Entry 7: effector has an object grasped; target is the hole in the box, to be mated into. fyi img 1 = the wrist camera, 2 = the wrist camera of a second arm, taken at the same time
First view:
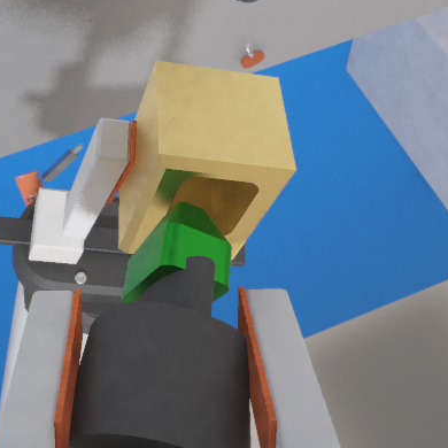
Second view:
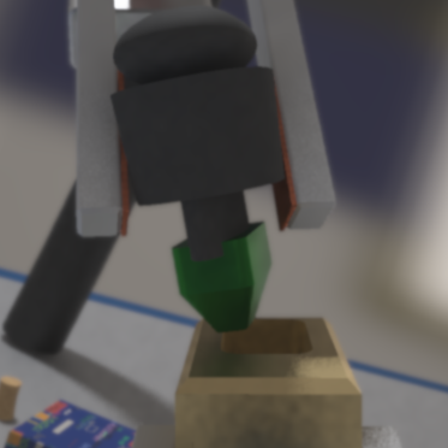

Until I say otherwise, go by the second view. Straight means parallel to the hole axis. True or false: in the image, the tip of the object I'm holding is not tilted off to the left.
True

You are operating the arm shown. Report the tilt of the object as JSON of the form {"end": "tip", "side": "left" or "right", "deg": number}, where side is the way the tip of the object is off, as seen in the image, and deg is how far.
{"end": "tip", "side": "right", "deg": 10}

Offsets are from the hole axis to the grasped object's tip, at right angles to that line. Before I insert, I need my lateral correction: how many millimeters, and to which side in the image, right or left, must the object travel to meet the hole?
7.0 mm, right

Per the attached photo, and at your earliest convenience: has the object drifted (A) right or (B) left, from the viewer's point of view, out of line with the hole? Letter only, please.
B

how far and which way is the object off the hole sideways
7.0 mm left
